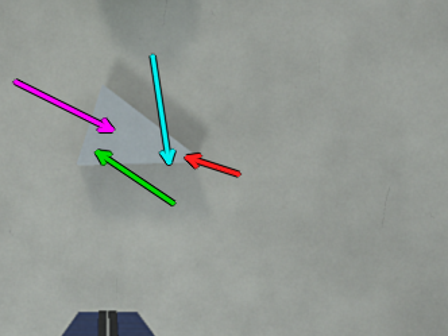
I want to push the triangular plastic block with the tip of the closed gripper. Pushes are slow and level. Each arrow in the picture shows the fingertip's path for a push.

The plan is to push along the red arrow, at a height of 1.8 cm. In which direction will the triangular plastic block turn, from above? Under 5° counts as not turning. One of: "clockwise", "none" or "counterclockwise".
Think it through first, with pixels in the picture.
The push goes from [238, 174] to [187, 157].
In the picture, it goes mostly left.
The center of mass is at [126, 138].
The push's line passes through the center of mass.
Pushing left, through the center of mass, slides it with almost no turn.
Answer: none
